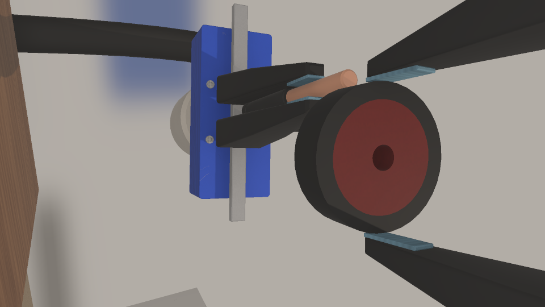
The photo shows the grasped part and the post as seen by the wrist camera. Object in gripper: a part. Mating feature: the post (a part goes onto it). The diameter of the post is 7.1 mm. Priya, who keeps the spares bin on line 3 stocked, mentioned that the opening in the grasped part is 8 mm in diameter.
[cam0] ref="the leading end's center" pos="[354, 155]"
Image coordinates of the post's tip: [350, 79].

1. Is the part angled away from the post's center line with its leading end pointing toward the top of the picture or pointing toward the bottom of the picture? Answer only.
Up

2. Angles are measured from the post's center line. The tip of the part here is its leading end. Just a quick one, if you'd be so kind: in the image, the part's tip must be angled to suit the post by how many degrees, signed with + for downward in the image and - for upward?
+2°

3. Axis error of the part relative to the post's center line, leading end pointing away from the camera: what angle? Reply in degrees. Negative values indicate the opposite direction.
1

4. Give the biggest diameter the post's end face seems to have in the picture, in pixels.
17 px

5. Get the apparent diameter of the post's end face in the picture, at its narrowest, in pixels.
14 px

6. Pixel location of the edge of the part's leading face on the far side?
[407, 145]

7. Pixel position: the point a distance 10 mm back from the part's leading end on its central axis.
[373, 157]

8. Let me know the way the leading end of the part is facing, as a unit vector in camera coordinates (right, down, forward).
[-0.37, -0.04, 0.93]

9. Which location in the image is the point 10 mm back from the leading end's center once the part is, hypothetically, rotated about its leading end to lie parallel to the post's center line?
[373, 155]

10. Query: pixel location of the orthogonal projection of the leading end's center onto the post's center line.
[352, 78]

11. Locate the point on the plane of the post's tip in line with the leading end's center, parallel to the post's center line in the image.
[352, 155]
